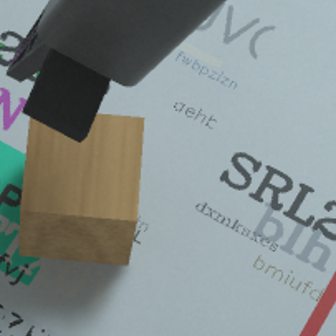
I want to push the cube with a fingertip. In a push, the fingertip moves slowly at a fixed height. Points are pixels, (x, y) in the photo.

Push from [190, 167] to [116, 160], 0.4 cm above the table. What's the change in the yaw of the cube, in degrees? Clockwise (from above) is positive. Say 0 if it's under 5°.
-15

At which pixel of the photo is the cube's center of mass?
[80, 187]
